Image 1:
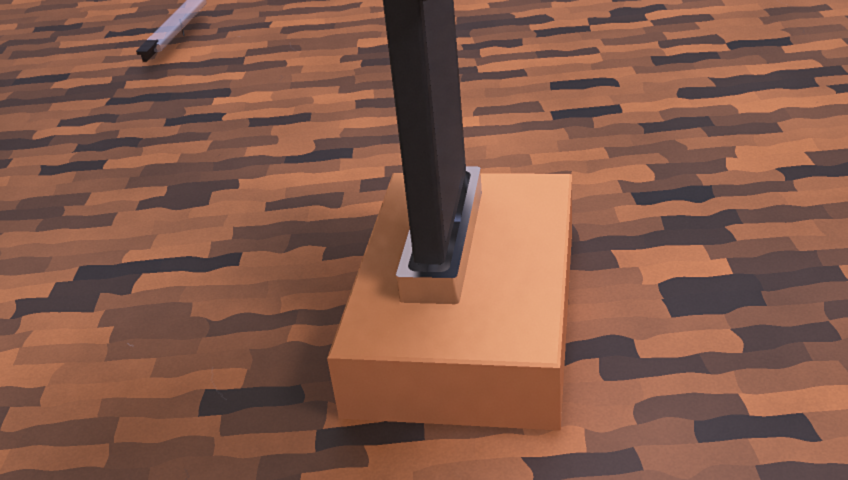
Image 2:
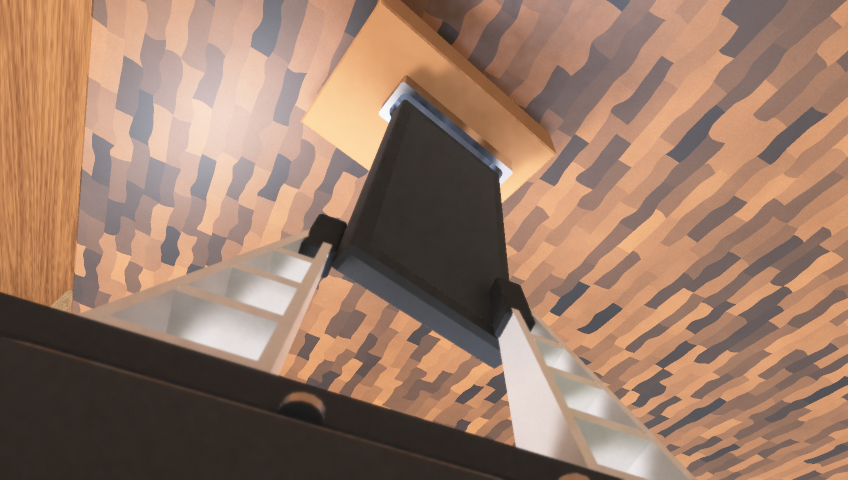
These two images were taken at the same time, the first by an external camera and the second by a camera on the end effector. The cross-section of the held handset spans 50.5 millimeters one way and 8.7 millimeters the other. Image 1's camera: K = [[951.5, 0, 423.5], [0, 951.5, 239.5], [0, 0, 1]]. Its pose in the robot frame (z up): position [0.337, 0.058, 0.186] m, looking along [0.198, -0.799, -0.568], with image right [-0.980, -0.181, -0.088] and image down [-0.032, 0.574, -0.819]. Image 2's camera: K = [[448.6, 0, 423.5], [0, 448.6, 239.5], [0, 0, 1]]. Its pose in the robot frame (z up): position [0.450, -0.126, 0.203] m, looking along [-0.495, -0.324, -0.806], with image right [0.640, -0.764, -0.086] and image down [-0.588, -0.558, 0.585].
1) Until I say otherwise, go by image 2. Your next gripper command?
It's lined up and straight, so push it straight in.
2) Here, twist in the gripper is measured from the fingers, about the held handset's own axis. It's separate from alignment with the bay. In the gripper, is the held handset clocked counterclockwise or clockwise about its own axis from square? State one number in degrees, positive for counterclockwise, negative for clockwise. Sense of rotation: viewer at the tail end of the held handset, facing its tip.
-18
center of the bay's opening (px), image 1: (441, 217)
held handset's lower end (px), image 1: (441, 216)
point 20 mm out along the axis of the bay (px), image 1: (435, 158)
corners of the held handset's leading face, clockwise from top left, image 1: (443, 174), (462, 174), (440, 265), (418, 264)
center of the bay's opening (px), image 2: (447, 144)
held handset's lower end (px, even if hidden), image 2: (447, 144)
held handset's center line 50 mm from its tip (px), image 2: (440, 209)
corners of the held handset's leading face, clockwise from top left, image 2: (405, 101), (495, 174), (485, 183), (396, 113)
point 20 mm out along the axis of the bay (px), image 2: (445, 166)
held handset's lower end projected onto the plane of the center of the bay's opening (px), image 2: (447, 144)
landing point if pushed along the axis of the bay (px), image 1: (442, 217)
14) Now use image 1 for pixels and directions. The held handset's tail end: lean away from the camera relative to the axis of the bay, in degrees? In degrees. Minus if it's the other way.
0
